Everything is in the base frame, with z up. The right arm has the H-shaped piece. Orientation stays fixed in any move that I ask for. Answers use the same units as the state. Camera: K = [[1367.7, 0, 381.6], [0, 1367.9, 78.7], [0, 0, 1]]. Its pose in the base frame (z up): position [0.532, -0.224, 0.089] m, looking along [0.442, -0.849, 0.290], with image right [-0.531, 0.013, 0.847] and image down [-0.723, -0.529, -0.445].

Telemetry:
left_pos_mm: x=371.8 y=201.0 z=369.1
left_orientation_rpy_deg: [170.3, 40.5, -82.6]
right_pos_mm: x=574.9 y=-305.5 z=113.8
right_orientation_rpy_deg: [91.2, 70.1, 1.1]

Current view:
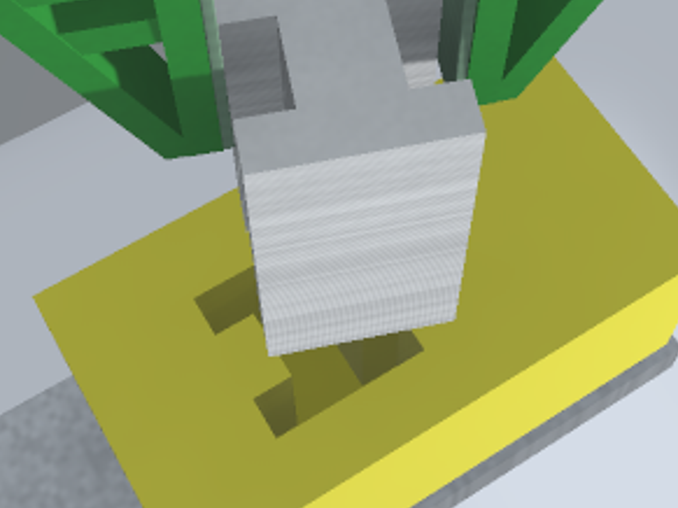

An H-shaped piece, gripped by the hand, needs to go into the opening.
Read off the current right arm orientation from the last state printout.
[91.2, 70.1, 1.1]
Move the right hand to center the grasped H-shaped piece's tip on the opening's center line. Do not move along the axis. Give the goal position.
x=576.2 y=-305.5 z=110.6
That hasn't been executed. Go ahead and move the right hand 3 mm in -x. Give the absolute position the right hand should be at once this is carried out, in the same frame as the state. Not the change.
x=571.9 y=-305.5 z=113.8
